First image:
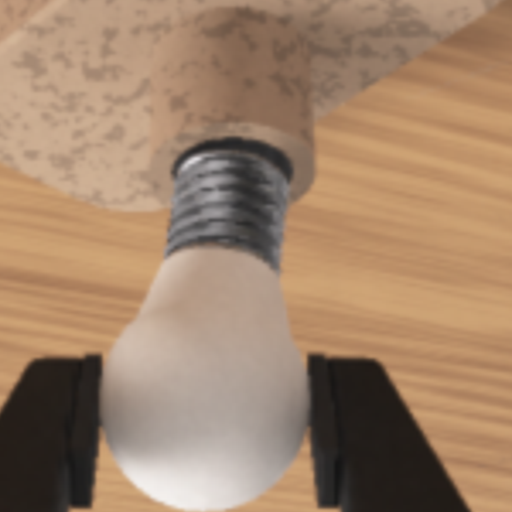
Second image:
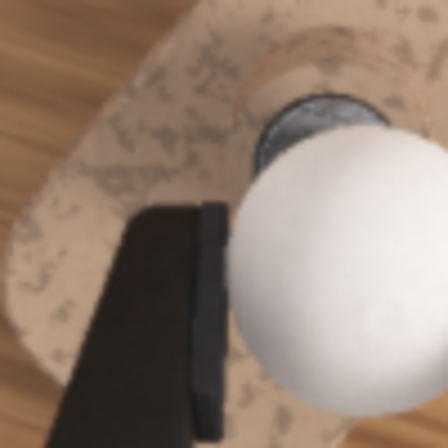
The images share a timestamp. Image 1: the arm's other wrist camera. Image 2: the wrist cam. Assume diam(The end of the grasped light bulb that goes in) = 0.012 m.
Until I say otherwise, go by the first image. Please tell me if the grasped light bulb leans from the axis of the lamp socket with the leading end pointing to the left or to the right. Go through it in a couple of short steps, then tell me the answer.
Leading end at (232, 181)
30 mm back along its center line: (197, 454)
If it were straight, that would be at (236, 458)
The difference has a component of 39.1 px to the left
At about 11.15 px/mm, that's 39.1 / 11.15 = 3.5 mm
Its tail end leans asin(3.5 / 30) = 7° that way, so its leading end points to the right
Answer: right
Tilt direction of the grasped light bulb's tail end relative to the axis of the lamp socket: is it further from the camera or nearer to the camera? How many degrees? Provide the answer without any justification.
nearer, 1°
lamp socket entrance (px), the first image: (232, 173)
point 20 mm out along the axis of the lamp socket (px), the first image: (234, 348)
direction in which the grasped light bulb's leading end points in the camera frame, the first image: [0.12, -0.74, 0.67]
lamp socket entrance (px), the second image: (329, 167)
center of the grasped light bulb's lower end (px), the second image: (328, 167)
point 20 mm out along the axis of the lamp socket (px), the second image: (326, 245)
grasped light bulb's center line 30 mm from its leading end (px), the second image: (376, 295)
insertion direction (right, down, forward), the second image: [0.00, -0.08, 1.00]
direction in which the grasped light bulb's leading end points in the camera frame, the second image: [-0.12, -0.09, 0.99]
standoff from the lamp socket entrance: 0.8 mm
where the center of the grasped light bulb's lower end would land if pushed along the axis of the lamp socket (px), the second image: (328, 164)
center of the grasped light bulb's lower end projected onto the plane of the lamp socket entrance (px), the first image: (232, 174)
